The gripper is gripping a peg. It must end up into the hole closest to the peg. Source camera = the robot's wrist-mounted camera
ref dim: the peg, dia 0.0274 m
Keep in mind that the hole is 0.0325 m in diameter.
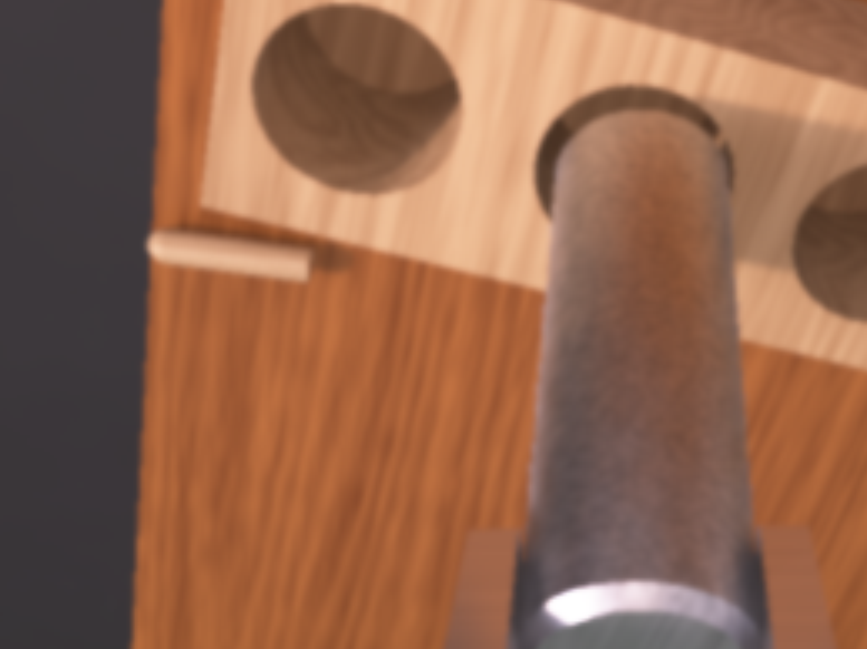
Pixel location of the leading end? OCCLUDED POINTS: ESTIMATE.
(642, 173)
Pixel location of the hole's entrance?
(634, 177)
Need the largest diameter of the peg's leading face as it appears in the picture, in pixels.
146 px
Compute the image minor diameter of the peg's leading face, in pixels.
115 px
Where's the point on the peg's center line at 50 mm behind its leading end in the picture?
(640, 408)
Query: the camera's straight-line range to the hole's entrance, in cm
20.5 cm
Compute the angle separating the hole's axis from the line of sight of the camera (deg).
28.7 degrees
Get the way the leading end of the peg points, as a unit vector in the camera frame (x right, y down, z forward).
[0.00, -0.71, 0.71]
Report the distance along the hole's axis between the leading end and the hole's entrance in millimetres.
2.1 mm
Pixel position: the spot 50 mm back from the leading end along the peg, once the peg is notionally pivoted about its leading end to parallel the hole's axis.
(645, 361)
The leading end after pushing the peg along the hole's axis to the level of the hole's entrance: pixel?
(641, 167)
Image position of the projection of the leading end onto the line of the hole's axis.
(634, 183)
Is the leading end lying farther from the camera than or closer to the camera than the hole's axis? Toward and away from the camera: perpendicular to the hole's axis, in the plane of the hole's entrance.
Closer
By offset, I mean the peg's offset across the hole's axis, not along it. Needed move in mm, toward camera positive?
-1.8 mm
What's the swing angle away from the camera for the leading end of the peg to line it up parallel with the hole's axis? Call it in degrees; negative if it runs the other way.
+9.3
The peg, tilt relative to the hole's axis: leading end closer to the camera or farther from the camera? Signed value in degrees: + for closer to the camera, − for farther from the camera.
+9.3
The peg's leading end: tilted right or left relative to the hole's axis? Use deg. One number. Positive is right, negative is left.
+0.7
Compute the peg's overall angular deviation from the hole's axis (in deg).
9.4 degrees
